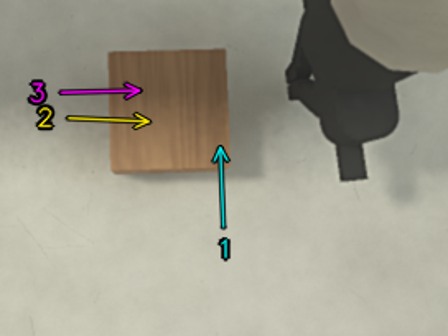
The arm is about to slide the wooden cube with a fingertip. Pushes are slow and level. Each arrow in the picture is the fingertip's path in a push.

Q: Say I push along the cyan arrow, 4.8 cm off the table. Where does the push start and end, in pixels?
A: From (223, 227) to (220, 147)

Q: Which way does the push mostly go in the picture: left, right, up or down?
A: up

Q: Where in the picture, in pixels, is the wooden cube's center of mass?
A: (167, 115)

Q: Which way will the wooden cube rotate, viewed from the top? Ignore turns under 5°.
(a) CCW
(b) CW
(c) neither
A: a
